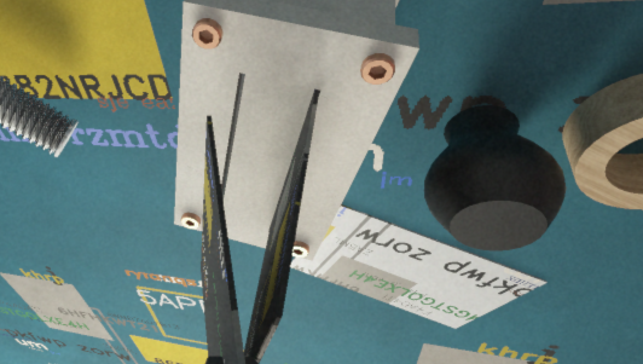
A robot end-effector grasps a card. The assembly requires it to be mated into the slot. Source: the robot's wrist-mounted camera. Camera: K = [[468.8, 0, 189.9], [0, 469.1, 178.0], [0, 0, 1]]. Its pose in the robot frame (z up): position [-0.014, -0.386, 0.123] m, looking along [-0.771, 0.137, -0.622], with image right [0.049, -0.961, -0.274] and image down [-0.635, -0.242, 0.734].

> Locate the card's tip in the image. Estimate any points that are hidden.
(204,205)
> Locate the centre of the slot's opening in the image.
(228,158)
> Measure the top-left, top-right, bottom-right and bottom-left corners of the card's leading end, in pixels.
(206,120), (211,120), (204,265), (200,265)
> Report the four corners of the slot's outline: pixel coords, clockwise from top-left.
(238,76), (244,77), (220,217), (216,215)
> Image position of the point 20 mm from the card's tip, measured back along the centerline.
(213,284)
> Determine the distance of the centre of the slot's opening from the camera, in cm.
12.2 cm
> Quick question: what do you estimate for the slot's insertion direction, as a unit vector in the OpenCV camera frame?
[0.27, -0.73, 0.62]
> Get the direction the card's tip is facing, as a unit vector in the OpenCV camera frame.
[-0.06, -0.74, 0.67]
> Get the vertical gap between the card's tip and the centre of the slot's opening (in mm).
18.9
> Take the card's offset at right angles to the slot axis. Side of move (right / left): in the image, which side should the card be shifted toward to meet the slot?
Right
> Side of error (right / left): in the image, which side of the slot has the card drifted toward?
Left
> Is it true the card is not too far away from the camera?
Yes
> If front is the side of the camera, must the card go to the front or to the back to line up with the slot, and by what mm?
To the back, 3.1 mm.
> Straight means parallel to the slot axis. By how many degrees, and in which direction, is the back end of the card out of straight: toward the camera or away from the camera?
5°, toward the camera
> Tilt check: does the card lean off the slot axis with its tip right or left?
left
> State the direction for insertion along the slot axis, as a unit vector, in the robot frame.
[0.00, 0.00, -1.00]
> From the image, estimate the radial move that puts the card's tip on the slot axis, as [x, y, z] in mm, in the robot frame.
[-3.2, -1.5, 0.0]
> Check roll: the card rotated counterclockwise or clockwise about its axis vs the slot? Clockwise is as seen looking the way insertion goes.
counterclockwise
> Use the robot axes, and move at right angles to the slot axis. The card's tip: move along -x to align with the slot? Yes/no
yes
